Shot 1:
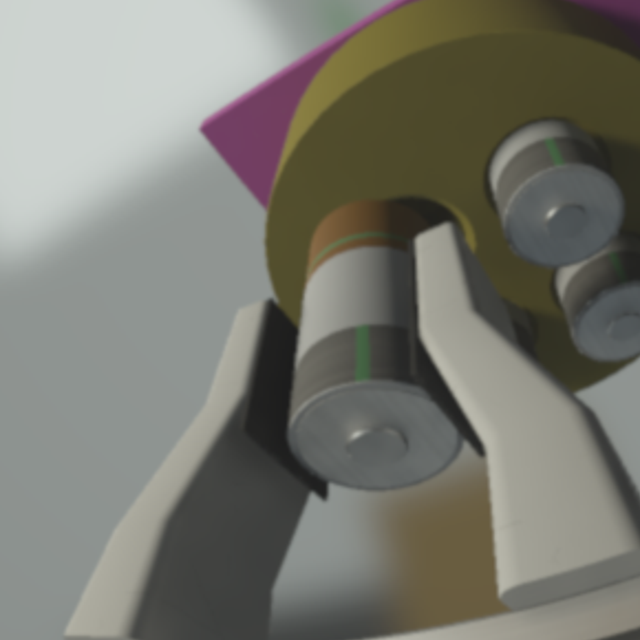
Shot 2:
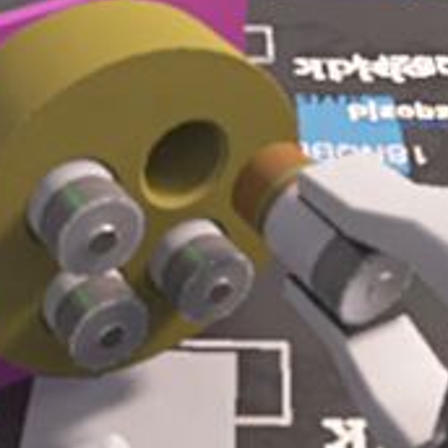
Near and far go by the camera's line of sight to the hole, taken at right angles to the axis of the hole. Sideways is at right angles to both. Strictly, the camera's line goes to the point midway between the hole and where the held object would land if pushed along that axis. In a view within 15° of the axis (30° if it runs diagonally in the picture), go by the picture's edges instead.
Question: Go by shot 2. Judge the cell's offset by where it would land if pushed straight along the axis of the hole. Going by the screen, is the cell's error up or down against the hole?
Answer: The error is up on the screen.

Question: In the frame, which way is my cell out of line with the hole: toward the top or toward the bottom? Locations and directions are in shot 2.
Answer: top

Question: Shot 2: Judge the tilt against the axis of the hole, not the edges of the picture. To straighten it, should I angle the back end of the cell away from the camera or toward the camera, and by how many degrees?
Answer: Toward the camera, 3 degrees

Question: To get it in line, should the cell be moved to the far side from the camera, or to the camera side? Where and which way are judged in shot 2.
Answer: To the camera side, 9.1 mm.

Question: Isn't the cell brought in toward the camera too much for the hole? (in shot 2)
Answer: No

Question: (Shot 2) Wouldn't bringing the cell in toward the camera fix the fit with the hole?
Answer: Yes
